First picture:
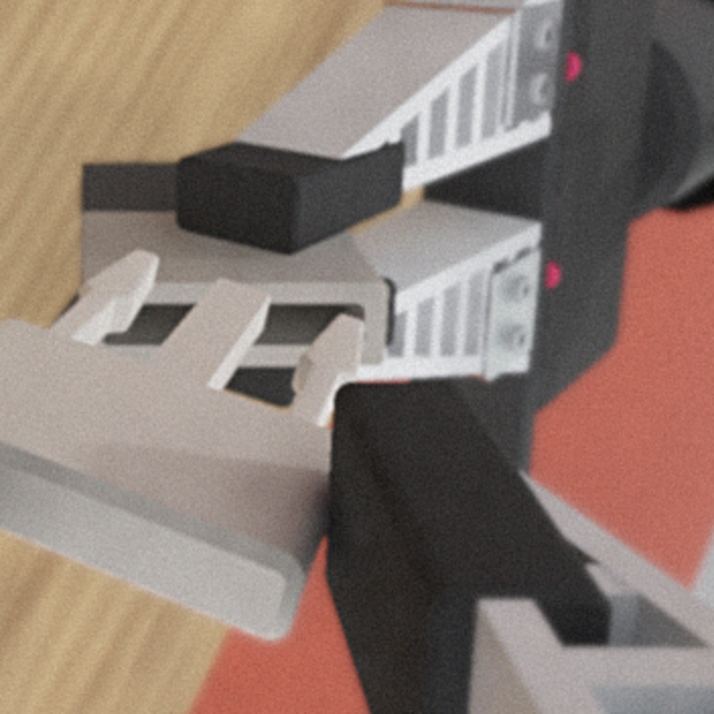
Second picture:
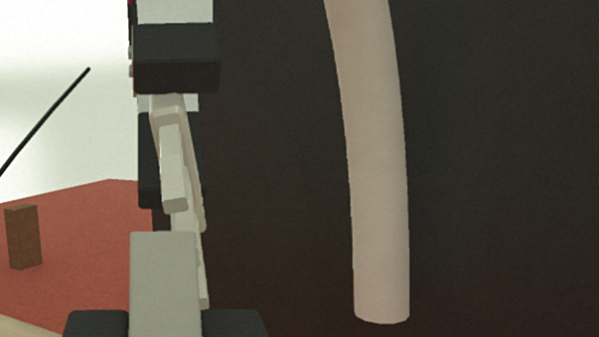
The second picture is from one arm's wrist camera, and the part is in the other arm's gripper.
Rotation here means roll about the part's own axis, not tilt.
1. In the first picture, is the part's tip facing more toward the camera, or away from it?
away
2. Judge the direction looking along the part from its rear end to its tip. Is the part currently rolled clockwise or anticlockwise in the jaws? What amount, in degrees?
clockwise, 11°
